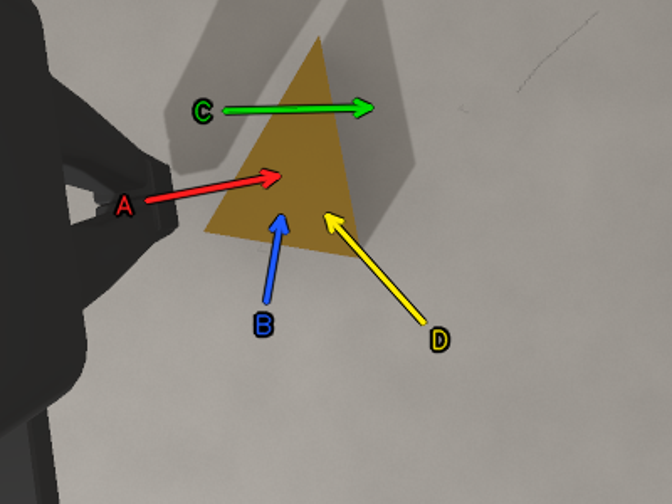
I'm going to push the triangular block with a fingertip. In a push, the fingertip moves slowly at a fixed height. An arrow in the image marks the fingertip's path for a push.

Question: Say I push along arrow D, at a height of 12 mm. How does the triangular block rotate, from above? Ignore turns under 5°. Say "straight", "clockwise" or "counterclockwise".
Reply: straight
